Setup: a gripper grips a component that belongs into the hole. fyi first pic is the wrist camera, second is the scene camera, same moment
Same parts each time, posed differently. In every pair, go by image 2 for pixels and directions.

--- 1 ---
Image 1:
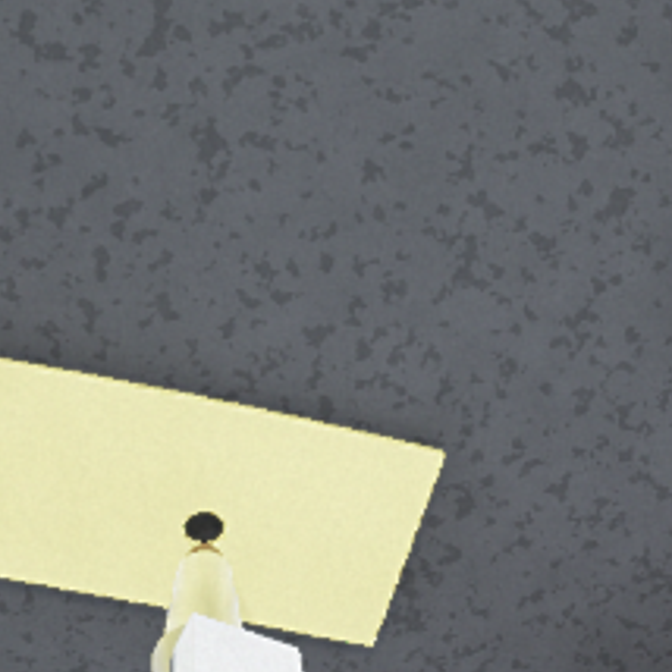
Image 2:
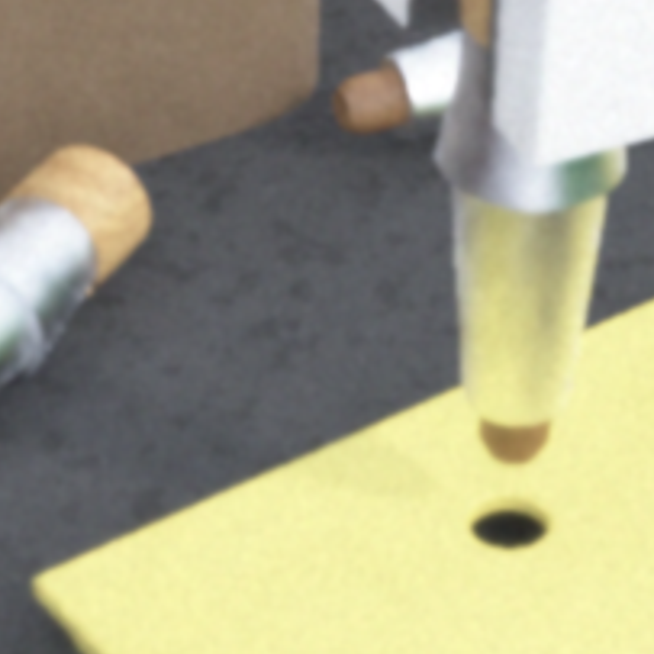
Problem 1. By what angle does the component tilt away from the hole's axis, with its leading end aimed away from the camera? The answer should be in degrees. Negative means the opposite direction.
0

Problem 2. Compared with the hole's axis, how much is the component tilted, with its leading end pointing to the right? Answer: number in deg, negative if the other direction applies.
0

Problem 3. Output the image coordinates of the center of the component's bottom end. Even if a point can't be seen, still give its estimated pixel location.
[513, 449]

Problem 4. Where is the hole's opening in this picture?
[508, 520]

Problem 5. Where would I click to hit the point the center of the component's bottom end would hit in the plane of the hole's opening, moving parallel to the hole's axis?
[508, 520]

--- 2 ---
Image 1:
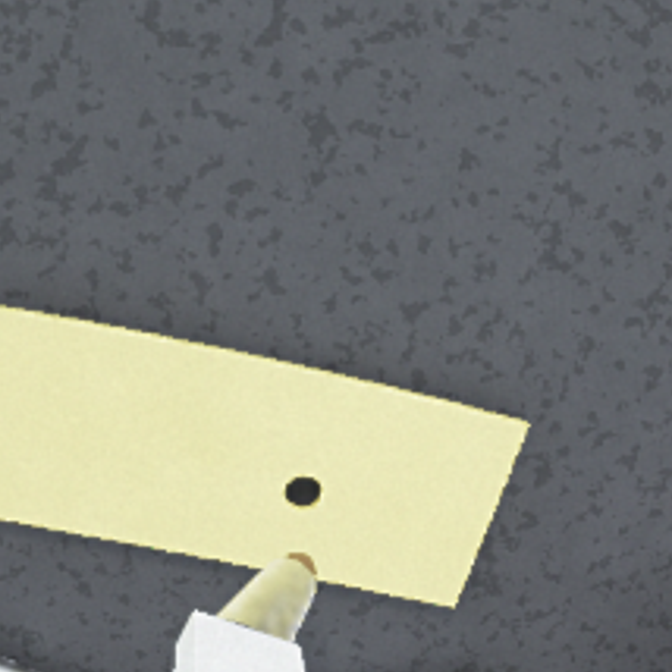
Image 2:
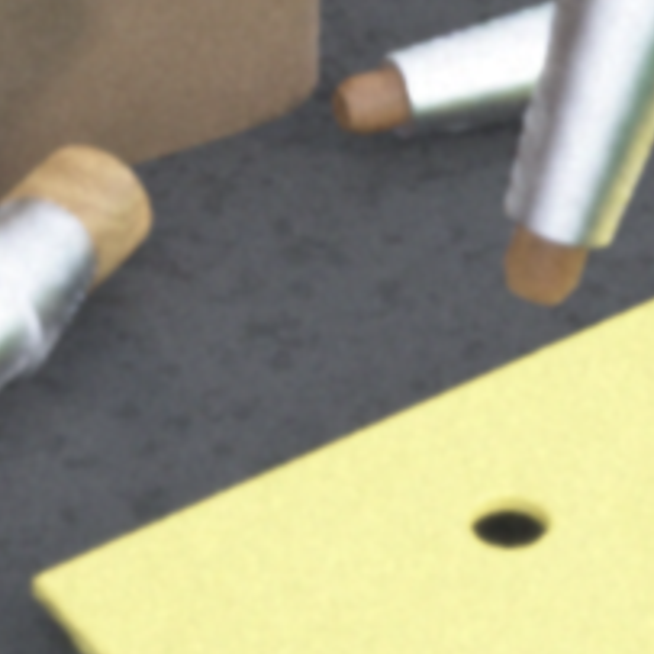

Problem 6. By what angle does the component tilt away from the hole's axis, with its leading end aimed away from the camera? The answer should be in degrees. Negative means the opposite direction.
-18

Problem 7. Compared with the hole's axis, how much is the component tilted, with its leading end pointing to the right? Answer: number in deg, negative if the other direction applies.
-14

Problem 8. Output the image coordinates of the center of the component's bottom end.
[533, 292]

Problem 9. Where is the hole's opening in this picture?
[508, 520]

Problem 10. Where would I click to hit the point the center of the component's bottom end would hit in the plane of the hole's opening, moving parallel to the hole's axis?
[519, 507]

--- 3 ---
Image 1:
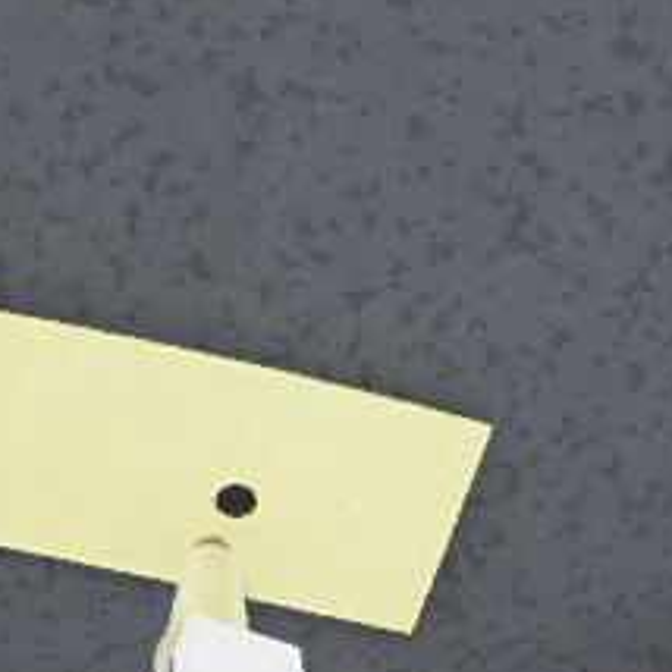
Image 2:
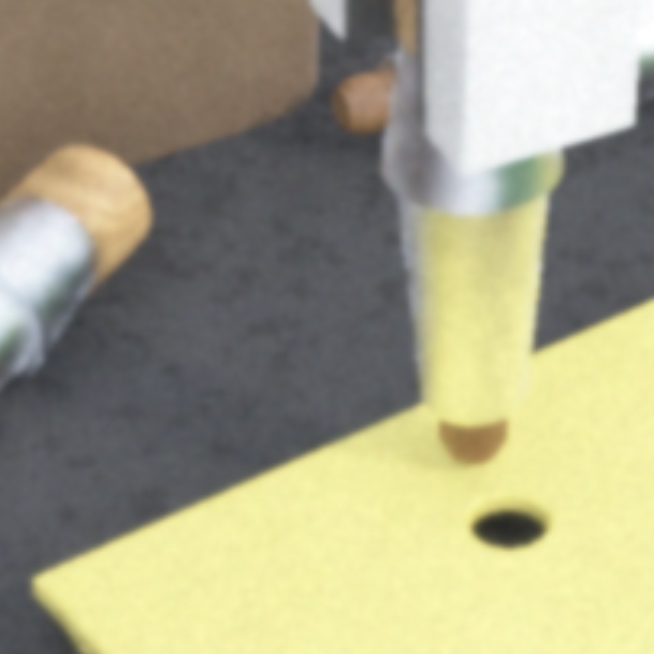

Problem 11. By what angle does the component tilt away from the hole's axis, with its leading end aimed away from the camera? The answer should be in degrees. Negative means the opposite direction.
-1

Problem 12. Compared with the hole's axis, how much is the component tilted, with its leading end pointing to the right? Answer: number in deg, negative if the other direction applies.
3

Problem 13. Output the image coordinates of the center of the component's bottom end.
[474, 450]

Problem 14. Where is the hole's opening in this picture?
[508, 520]

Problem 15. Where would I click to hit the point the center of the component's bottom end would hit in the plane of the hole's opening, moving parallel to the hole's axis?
[473, 462]

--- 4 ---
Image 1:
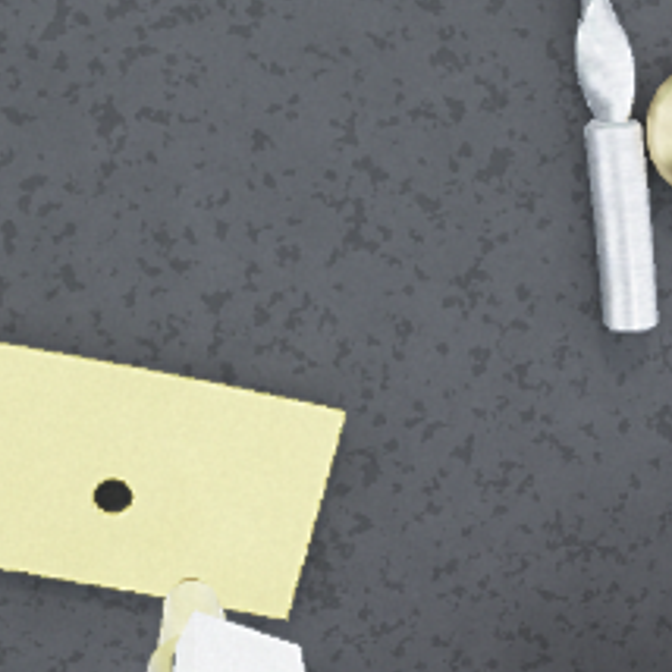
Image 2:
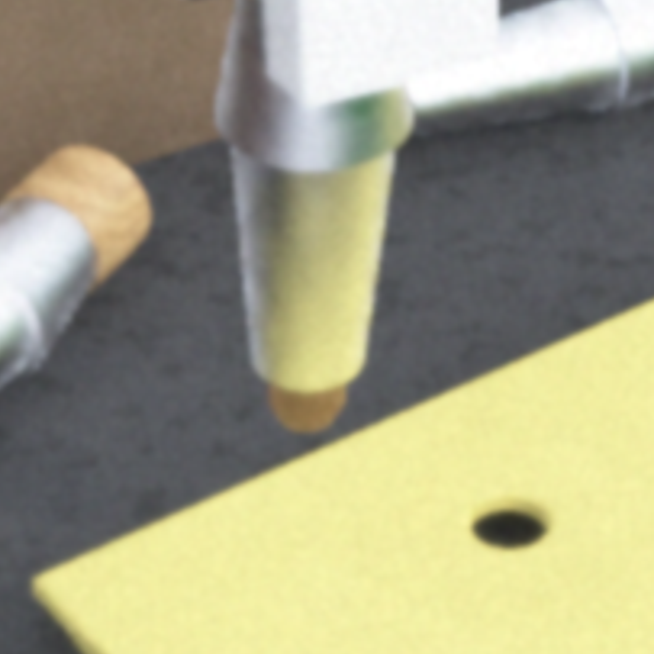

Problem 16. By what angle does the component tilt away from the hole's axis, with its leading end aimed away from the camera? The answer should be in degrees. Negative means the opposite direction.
1

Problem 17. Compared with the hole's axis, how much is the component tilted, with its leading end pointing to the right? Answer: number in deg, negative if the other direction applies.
-1

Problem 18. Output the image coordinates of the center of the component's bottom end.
[306, 414]

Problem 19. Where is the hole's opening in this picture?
[508, 520]

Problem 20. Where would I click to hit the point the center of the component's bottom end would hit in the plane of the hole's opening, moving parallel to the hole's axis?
[304, 536]
